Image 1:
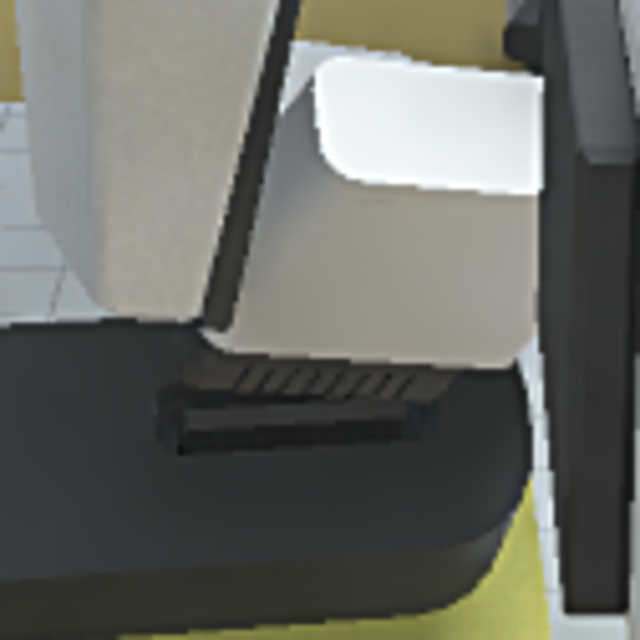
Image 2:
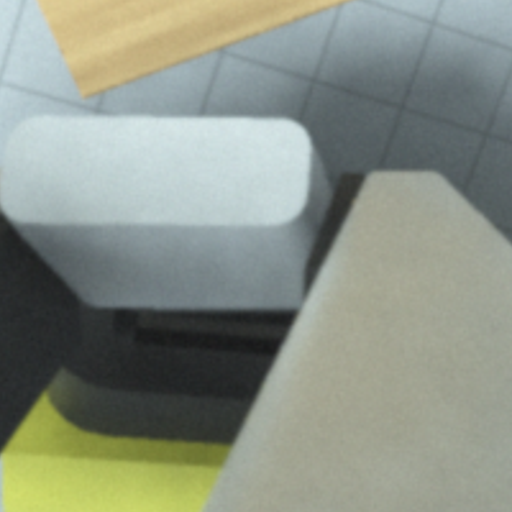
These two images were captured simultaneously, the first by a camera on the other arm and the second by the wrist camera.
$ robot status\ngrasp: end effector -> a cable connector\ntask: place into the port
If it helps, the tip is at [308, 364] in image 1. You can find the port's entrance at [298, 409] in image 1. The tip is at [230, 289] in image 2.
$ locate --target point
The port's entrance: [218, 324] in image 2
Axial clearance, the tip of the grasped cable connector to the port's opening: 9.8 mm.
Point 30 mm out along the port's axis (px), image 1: [338, 255]
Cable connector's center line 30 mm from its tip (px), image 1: [467, 158]
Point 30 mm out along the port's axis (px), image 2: [255, 208]
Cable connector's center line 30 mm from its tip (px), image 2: [166, 186]
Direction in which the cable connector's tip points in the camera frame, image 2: [-0.05, 0.39, 0.92]
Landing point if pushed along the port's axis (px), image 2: [219, 323]
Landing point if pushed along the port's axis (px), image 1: [296, 411]
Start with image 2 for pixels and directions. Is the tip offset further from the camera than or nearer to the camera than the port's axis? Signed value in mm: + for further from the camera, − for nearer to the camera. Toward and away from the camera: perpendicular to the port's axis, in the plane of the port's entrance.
0.1
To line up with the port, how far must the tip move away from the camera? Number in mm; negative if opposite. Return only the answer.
-0.1
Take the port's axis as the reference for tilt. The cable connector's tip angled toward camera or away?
away
